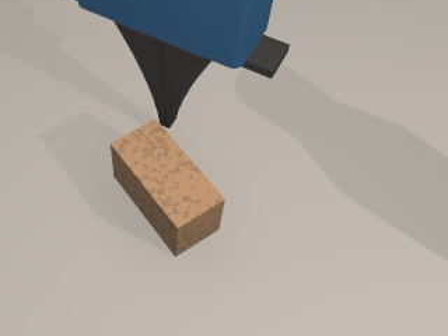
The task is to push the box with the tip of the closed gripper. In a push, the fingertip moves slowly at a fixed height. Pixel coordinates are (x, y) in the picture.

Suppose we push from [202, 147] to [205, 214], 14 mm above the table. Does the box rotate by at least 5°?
Yes
